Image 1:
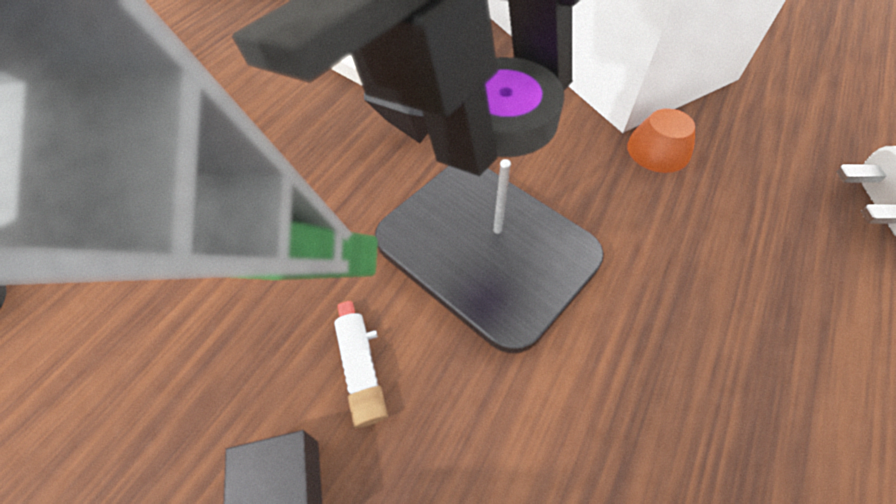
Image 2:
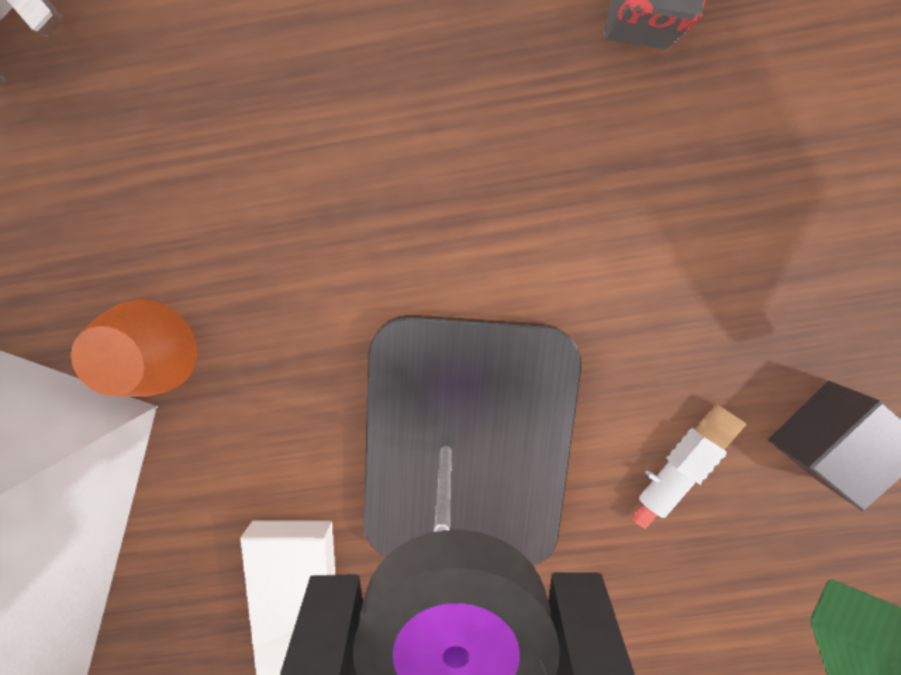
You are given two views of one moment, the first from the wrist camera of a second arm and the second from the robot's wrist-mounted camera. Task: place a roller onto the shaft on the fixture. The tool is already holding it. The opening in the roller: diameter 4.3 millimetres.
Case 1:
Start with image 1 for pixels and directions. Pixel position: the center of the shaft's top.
(505, 162)

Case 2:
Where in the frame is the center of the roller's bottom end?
(503, 120)

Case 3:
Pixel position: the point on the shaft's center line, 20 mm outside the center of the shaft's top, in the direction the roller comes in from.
(511, 114)

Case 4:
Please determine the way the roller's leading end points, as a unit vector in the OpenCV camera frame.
[0.01, 0.54, 0.84]

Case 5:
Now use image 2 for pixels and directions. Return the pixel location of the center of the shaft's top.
(441, 531)

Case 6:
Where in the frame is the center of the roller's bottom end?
(455, 606)

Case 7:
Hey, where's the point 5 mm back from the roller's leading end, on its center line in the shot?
(455, 630)

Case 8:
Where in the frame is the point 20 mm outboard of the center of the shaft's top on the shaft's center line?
(438, 604)

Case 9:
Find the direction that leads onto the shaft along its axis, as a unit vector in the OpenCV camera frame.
[0.01, -0.22, 0.98]

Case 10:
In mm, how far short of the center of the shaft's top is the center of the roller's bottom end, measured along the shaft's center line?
19.7 mm

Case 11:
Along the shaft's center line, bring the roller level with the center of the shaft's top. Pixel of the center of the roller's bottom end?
(455, 535)

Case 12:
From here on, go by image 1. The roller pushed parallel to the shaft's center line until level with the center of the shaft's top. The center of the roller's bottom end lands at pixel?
(498, 167)

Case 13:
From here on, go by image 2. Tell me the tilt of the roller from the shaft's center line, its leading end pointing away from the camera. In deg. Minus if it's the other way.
0

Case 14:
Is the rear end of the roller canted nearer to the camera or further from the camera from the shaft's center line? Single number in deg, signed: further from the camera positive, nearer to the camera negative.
0

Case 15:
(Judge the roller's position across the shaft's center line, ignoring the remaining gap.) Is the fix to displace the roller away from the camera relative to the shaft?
No

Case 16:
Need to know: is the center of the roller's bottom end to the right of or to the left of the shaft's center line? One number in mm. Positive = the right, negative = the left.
3.1

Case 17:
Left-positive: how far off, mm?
-3.1 mm
